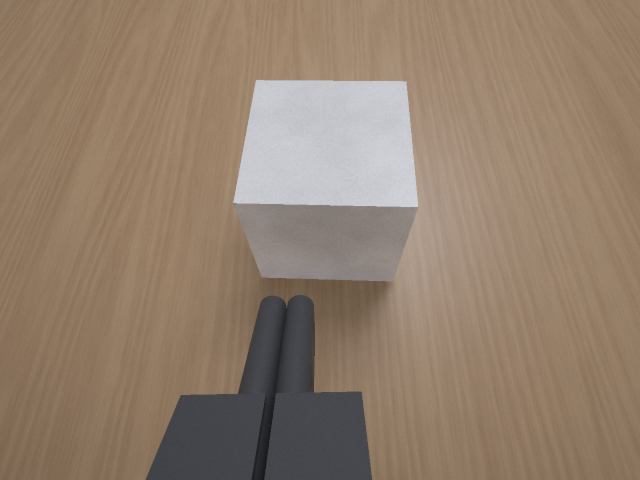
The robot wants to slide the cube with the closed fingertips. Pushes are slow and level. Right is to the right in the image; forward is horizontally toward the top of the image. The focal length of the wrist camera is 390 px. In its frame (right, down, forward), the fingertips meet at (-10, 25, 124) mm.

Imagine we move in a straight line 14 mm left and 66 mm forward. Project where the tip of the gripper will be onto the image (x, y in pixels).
(261, 158)

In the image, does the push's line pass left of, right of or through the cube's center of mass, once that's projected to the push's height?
Left of it

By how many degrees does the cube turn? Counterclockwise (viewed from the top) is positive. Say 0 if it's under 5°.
-42
